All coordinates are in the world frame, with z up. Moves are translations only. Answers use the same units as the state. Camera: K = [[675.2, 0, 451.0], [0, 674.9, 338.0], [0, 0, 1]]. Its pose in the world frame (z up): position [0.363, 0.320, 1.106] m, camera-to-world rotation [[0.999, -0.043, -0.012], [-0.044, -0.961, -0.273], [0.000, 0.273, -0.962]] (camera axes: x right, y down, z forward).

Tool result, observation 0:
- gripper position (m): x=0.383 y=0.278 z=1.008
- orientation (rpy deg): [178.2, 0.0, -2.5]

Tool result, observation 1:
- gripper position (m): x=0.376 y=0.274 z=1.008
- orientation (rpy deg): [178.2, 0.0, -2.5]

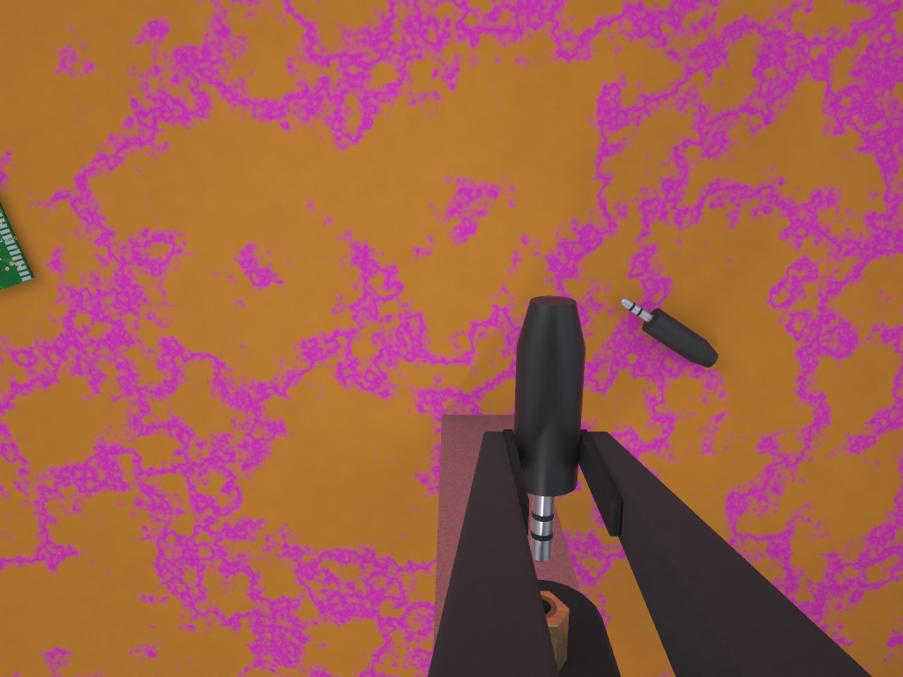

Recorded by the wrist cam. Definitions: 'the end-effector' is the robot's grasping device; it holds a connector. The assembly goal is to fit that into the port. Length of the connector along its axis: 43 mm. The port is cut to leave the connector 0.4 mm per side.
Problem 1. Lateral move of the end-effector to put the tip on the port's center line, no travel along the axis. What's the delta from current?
x=0.000 y=0.000 z=0.000
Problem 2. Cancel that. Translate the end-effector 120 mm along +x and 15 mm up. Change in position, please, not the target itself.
x=0.120 y=0.000 z=0.015
